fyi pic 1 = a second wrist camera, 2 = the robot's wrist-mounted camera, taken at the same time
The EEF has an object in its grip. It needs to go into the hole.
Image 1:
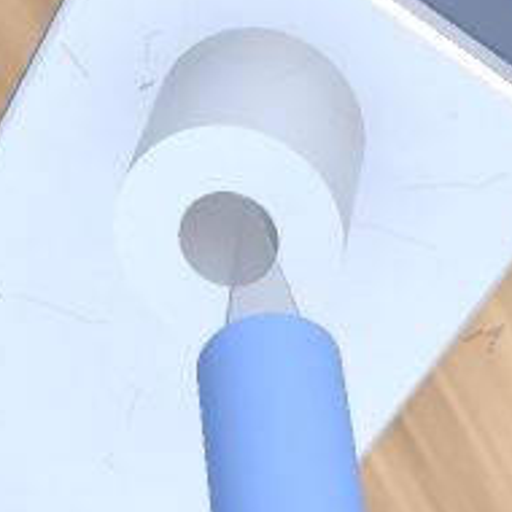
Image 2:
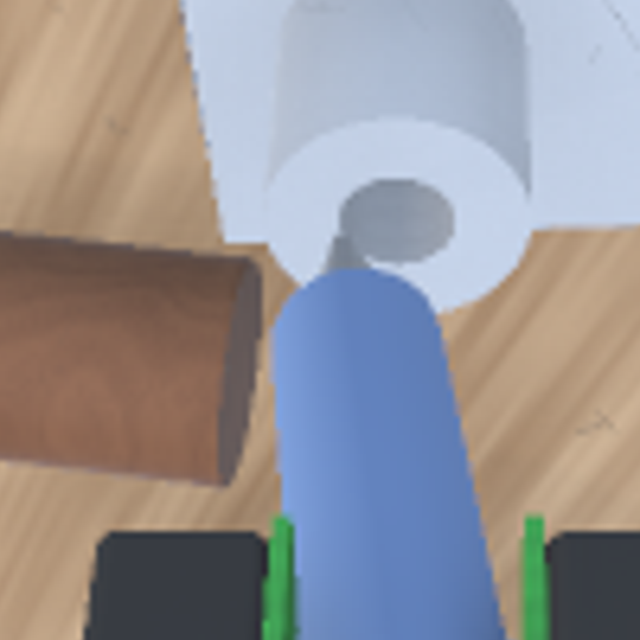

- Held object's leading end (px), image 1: [249, 214]
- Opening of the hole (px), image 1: [228, 239]
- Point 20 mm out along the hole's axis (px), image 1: [197, 346]
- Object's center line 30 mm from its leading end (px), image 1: [281, 460]
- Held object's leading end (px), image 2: [342, 242]
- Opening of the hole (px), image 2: [397, 221]
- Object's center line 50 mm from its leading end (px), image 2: [386, 554]
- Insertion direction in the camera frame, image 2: [0.00, -0.82, 0.58]
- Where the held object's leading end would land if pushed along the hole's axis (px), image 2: [343, 224]
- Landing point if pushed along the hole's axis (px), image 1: [252, 203]
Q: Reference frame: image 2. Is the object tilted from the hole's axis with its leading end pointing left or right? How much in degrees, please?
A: Left, 5°
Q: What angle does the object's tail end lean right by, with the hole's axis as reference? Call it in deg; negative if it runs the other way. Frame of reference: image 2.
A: 5
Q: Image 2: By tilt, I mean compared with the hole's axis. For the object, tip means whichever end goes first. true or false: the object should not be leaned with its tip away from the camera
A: true
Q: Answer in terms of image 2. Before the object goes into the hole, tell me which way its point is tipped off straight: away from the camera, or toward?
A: Away
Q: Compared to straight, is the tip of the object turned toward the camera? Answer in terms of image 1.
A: Yes
